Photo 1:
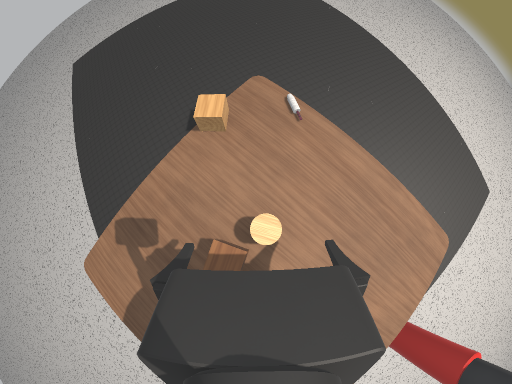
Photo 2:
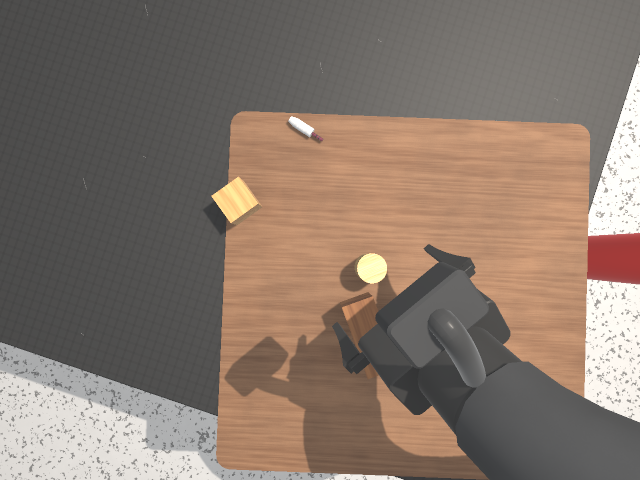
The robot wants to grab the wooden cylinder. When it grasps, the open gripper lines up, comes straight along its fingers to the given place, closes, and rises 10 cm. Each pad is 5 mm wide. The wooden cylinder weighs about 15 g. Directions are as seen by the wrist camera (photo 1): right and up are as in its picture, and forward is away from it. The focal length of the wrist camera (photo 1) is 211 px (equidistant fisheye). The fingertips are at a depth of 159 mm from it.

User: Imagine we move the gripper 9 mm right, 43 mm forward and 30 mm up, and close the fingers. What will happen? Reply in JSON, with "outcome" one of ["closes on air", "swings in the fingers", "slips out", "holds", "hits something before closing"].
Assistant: {"outcome": "closes on air"}
